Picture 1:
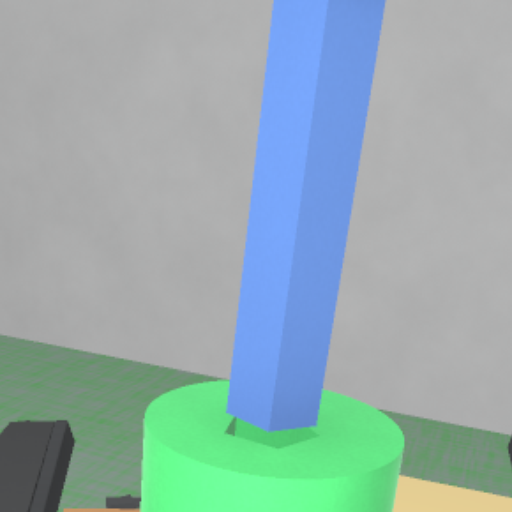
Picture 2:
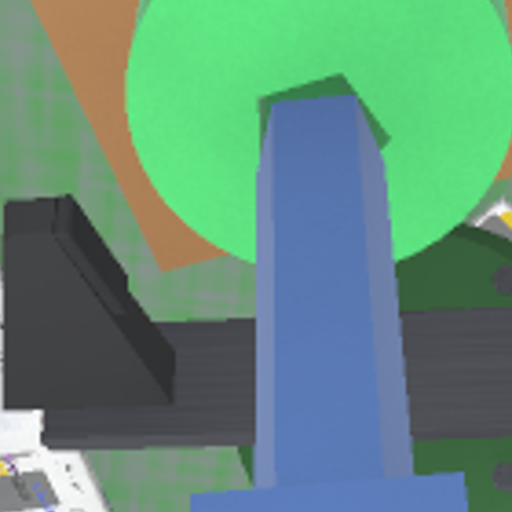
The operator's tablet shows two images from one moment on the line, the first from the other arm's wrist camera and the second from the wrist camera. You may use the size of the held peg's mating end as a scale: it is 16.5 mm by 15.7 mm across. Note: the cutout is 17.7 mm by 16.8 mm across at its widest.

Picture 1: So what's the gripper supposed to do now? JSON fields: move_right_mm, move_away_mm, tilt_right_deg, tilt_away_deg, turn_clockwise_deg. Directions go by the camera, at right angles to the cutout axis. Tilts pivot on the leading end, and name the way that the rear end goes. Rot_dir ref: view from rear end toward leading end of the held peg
{"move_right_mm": -0.1, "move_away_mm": -0.1, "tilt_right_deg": -2, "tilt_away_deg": 1, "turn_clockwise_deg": -13}
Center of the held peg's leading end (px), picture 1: [272, 413]
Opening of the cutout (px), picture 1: [270, 428]
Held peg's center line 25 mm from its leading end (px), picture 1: [290, 280]
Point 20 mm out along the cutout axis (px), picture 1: [281, 323]
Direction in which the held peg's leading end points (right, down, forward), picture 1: [-0.13, 0.93, 0.35]
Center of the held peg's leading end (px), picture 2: [318, 149]
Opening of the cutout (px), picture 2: [318, 138]
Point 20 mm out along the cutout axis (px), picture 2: [317, 228]
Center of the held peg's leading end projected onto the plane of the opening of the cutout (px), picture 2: [318, 137]
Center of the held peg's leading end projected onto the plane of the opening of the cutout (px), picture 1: [270, 428]

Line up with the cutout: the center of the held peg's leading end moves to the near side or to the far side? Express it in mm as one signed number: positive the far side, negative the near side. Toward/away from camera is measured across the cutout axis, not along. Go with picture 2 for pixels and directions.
0
